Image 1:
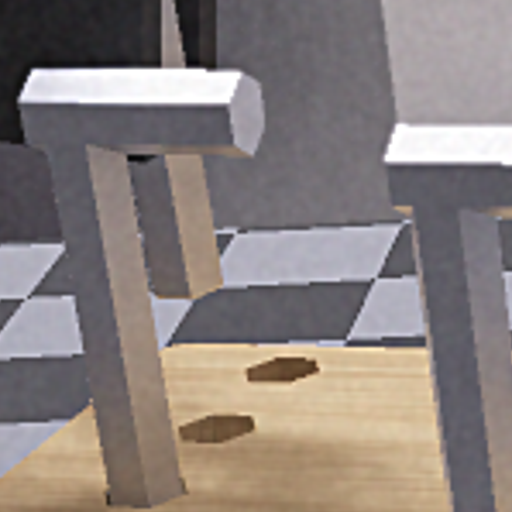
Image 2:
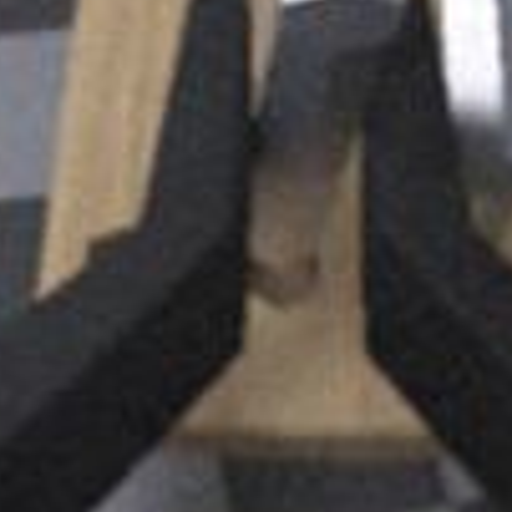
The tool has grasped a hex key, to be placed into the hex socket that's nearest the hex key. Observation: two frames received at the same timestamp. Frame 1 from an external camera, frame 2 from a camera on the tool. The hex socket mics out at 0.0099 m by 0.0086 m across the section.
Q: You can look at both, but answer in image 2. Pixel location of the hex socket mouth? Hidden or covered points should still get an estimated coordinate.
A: [281, 272]

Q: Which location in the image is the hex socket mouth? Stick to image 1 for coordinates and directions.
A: [217, 428]

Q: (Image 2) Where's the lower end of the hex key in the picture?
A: [280, 233]

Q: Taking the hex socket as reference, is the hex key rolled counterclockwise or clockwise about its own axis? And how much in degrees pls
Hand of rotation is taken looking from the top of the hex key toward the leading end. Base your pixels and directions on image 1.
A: 0°

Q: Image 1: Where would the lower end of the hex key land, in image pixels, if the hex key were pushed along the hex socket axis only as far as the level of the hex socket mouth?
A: [211, 428]

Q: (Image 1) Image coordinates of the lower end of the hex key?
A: [187, 286]

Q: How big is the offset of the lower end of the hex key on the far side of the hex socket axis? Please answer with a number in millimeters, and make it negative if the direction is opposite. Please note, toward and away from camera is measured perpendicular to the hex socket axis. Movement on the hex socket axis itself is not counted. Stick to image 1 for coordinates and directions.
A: 0

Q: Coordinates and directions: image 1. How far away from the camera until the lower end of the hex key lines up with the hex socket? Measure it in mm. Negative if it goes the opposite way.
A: 0

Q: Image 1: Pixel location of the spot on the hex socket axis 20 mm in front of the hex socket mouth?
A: [190, 264]

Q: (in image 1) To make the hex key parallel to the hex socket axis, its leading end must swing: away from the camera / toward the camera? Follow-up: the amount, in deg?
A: Toward, 5°

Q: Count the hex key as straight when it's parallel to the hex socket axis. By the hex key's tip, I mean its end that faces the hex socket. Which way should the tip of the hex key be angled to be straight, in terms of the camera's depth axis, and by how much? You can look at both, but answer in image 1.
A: Toward the camera, 5°

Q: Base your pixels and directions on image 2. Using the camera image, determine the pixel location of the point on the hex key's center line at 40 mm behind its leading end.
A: [319, 60]

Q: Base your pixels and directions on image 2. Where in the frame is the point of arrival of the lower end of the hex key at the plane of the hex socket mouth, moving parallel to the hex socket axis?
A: [282, 277]

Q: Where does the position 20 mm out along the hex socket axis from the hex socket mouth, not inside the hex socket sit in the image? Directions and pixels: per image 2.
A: [279, 218]
